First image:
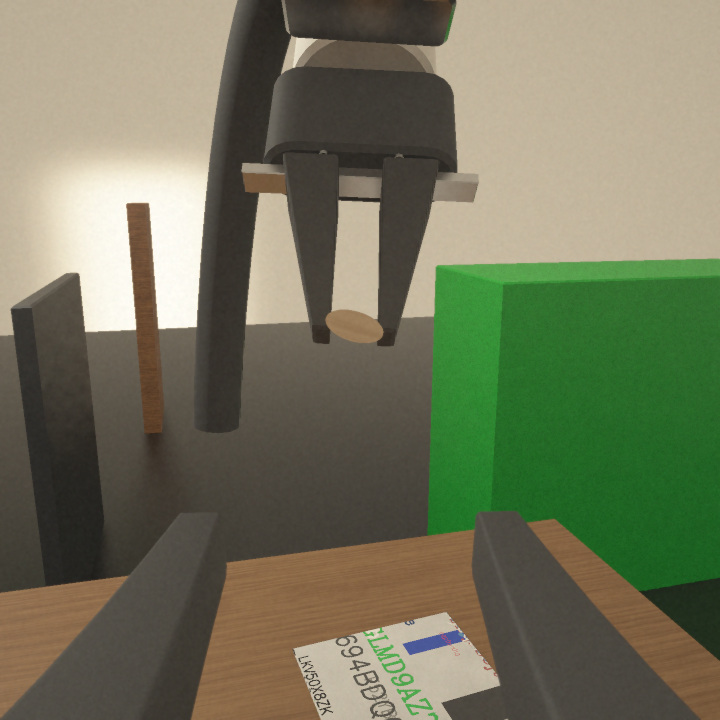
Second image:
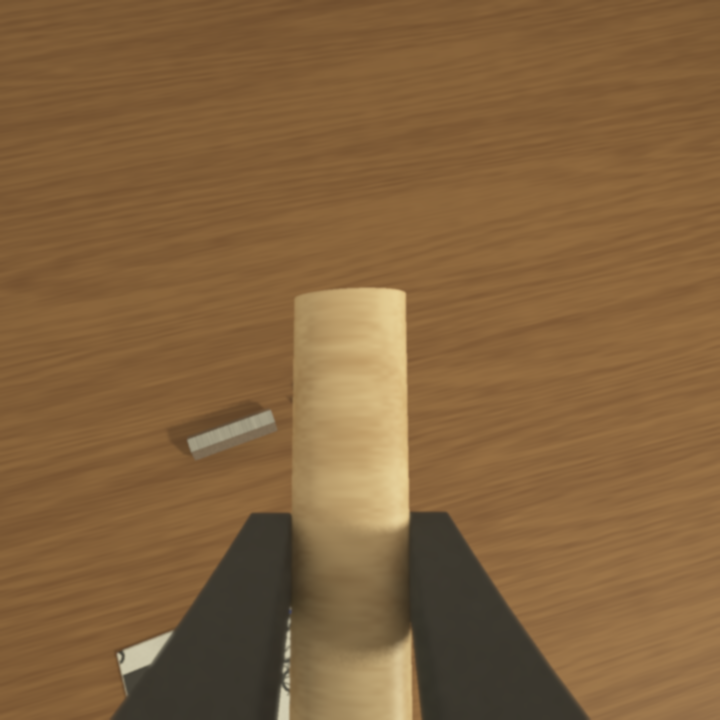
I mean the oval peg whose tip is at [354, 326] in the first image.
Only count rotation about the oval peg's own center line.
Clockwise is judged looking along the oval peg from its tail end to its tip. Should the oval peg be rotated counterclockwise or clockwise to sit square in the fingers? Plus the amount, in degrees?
Clockwise, 14°

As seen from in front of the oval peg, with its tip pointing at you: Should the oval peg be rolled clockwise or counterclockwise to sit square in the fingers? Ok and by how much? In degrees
Counterclockwise, 14°
